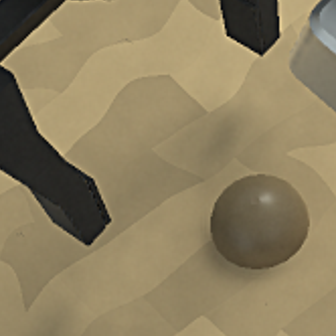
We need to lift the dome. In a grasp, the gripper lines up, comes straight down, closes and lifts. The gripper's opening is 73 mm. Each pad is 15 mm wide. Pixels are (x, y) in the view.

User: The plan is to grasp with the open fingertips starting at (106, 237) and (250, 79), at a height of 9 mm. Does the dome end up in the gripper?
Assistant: No
